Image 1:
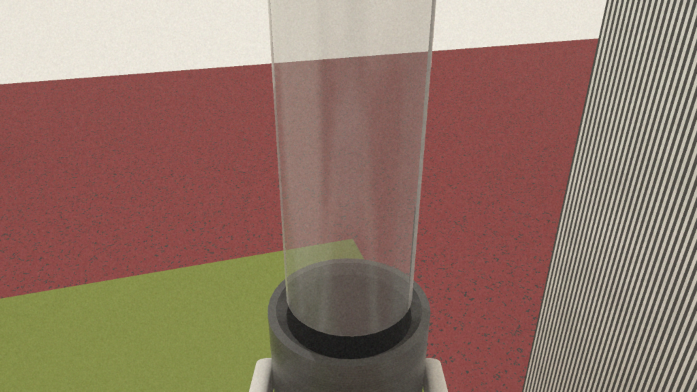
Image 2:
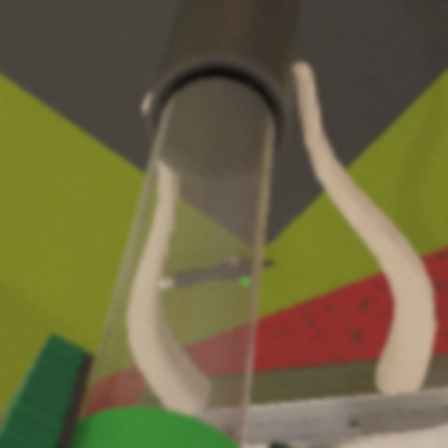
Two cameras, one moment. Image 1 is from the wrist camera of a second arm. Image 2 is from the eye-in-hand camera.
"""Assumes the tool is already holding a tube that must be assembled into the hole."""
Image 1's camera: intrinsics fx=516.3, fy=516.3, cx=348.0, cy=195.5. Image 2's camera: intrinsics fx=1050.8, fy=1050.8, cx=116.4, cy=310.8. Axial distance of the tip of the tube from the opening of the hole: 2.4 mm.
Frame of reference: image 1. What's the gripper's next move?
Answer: It's lined up and straight, so guide it straight in.
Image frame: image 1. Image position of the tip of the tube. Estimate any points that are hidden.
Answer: (349, 295)
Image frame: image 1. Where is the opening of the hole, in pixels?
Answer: (349, 305)
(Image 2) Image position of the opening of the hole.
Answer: (218, 123)
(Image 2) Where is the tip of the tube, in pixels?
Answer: (217, 128)
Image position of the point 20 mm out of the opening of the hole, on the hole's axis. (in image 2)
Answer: (210, 168)
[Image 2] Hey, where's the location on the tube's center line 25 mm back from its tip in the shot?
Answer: (206, 186)
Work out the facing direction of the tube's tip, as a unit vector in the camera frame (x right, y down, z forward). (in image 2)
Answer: [0.16, -0.61, 0.77]
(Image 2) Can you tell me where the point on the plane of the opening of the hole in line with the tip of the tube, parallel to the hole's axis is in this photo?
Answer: (218, 123)
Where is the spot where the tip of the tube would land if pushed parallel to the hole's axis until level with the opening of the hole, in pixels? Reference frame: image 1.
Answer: (349, 305)
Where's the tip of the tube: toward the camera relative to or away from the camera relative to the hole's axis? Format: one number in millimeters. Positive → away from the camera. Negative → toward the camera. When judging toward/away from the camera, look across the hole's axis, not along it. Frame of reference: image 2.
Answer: 0.0
